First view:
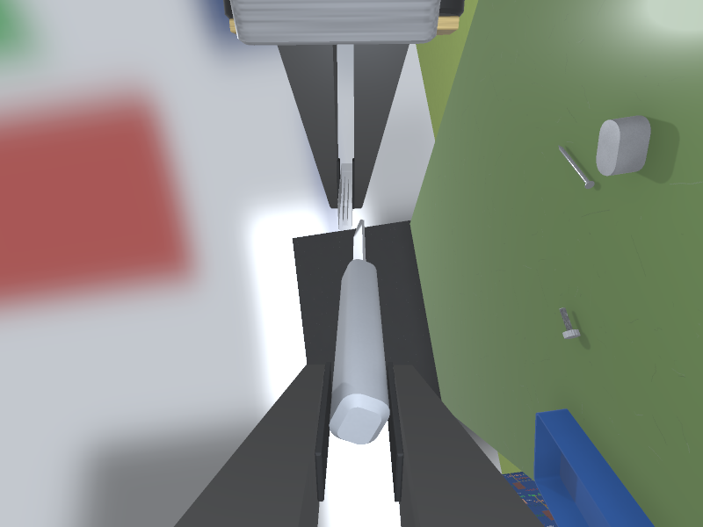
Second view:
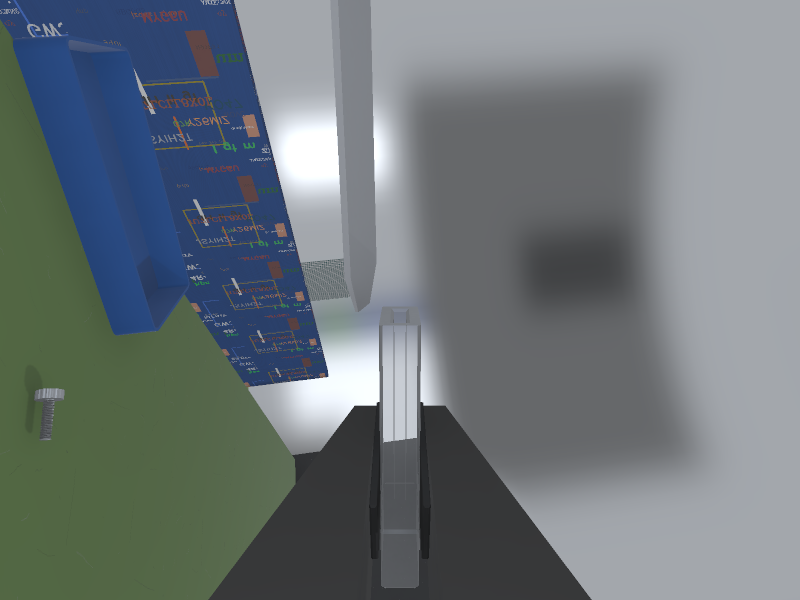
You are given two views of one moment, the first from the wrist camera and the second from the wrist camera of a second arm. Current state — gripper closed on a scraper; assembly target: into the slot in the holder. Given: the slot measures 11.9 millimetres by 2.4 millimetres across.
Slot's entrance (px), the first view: [345, 216]
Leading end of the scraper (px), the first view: [358, 224]
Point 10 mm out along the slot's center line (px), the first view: [344, 226]
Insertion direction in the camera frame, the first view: [0.02, -0.59, 0.81]
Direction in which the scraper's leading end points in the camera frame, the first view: [0.02, -0.40, 0.92]
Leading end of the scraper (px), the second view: [362, 307]
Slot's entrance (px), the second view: [399, 315]
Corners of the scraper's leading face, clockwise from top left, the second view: [355, 311], [366, 302], [369, 303], [358, 312]
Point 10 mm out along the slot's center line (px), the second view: [399, 263]
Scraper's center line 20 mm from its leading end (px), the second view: [359, 208]
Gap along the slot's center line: 0.7 mm
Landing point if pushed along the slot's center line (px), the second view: [362, 310]
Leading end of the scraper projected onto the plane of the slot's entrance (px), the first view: [358, 223]

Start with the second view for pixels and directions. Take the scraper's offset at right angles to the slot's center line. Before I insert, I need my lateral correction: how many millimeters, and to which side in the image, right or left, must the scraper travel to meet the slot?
7.3 mm, right

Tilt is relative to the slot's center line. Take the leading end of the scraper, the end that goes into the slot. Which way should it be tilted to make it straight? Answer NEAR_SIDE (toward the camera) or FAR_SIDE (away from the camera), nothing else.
NEAR_SIDE

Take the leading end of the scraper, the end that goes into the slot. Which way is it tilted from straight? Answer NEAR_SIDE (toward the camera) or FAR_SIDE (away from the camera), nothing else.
FAR_SIDE

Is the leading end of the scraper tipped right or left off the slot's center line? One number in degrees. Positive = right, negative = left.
1

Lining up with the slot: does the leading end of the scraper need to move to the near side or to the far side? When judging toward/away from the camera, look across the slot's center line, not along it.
Near side

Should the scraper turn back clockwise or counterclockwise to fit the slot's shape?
counterclockwise

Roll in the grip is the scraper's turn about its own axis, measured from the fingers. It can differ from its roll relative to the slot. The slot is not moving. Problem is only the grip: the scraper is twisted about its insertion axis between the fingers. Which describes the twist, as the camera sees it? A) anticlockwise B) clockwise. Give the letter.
B

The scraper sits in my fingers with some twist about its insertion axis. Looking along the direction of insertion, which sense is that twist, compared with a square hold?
Clockwise
